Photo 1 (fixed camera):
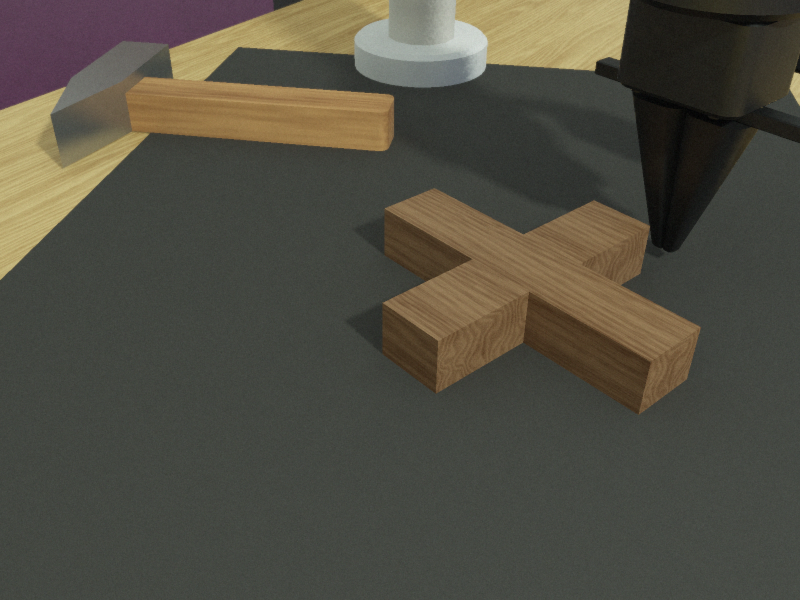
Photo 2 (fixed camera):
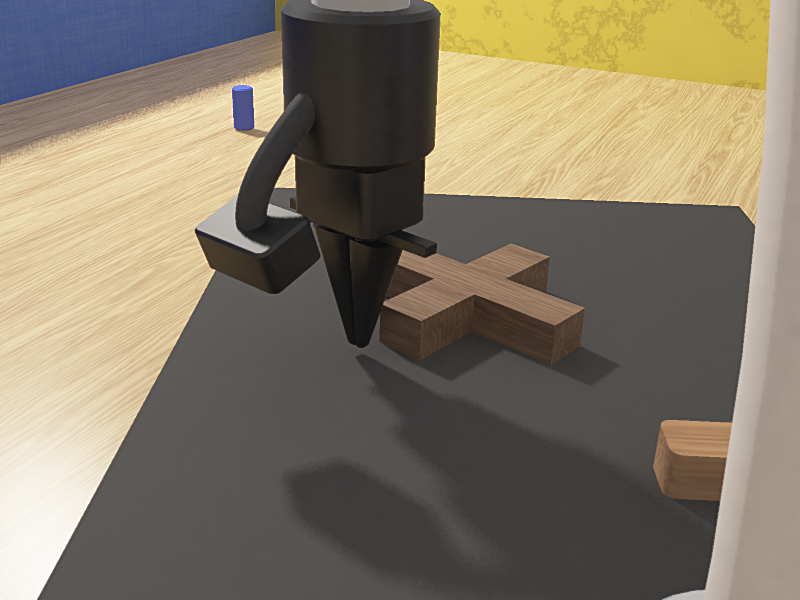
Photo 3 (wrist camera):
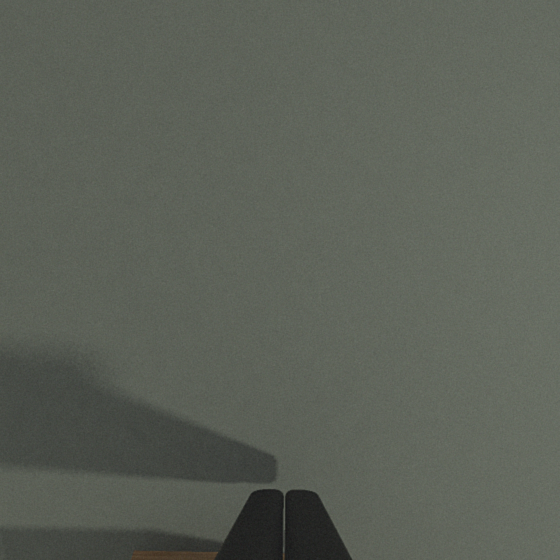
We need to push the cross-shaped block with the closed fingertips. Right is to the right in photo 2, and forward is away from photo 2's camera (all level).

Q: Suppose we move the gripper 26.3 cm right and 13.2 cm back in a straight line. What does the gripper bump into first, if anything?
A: The hammer
